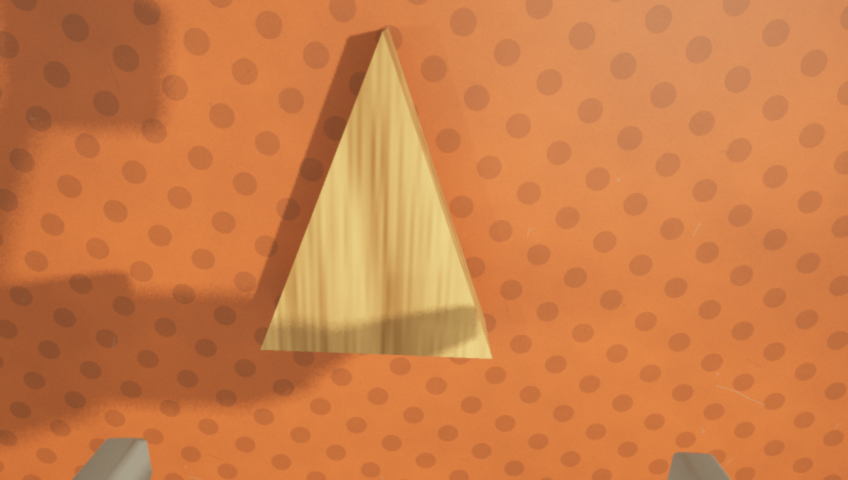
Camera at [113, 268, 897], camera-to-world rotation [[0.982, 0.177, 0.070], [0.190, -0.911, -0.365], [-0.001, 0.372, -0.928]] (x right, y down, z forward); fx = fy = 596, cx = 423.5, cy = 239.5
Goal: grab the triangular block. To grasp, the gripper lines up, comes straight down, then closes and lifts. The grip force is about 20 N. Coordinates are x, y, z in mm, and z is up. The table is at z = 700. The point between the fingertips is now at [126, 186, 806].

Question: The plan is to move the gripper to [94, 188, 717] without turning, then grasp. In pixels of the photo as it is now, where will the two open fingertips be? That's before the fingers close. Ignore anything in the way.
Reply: [166, 243] and [476, 253]

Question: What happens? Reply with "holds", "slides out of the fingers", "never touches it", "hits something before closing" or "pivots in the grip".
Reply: holds

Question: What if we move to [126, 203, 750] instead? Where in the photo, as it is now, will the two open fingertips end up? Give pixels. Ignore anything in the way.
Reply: [239, 260] and [613, 271]

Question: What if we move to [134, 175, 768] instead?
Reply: [241, 391] and [629, 402]

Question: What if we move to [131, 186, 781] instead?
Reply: [217, 386] and [651, 398]

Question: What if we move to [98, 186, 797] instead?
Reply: [25, 406] and [521, 419]
